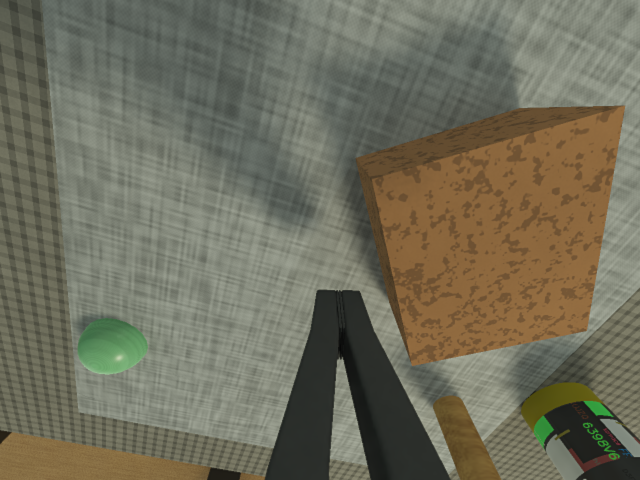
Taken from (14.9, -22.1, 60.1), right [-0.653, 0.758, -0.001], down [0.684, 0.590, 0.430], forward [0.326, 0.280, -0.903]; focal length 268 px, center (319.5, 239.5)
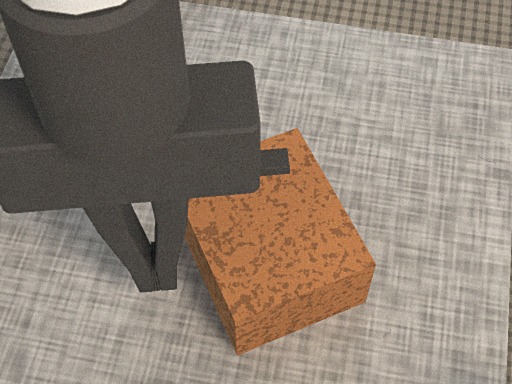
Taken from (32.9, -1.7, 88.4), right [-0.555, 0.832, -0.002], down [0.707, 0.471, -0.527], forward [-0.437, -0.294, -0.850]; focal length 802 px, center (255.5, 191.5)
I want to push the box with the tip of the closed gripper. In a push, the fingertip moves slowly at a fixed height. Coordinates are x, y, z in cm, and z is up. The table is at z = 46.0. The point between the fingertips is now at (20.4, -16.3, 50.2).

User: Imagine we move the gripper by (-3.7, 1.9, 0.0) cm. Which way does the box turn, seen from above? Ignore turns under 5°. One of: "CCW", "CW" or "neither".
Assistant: neither

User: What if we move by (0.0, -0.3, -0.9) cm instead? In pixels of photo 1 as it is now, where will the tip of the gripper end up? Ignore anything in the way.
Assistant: (331, 290)

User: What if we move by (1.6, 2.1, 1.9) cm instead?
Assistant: (351, 379)

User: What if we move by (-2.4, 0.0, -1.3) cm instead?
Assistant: (369, 257)
